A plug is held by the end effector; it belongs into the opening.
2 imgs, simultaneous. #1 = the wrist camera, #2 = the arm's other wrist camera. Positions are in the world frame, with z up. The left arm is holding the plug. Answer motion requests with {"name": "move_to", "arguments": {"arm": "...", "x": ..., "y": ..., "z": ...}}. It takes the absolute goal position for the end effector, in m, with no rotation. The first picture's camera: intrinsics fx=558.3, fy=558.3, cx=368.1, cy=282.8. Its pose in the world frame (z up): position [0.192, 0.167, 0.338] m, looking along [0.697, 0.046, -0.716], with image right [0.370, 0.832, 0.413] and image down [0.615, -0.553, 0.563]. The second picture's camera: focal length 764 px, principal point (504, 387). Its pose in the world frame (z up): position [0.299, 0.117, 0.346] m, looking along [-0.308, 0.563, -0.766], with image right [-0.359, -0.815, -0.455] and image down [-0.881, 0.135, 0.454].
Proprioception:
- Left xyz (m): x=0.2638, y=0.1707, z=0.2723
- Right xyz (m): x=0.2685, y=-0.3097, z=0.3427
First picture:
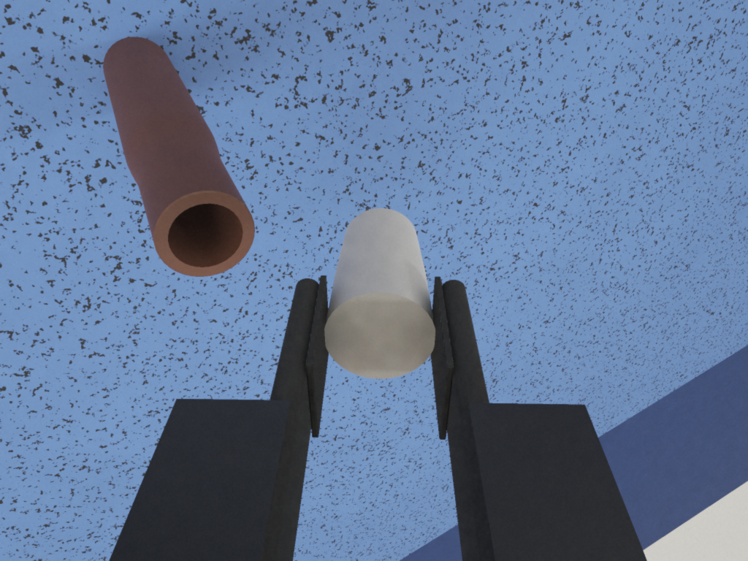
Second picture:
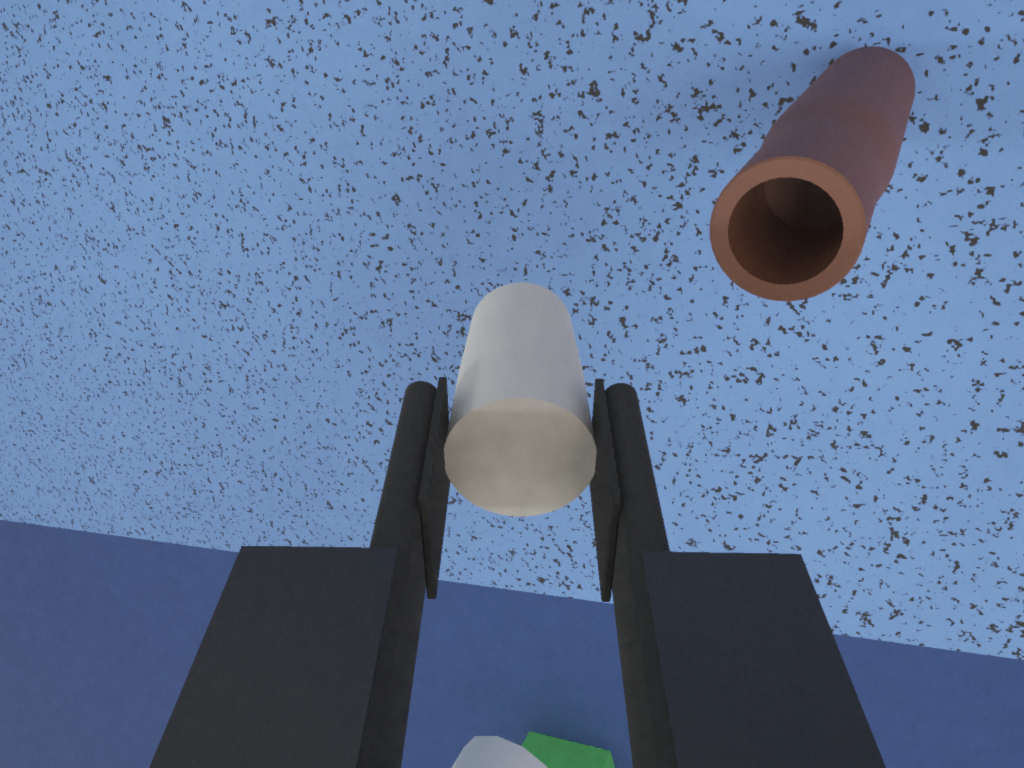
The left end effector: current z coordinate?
0.2723 m
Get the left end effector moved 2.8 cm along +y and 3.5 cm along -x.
{"name": "move_to", "arguments": {"arm": "left", "x": 0.2288, "y": 0.1987, "z": 0.2723}}
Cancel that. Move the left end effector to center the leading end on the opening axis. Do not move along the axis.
{"name": "move_to", "arguments": {"arm": "left", "x": 0.2601, "y": 0.1377, "z": 0.2723}}
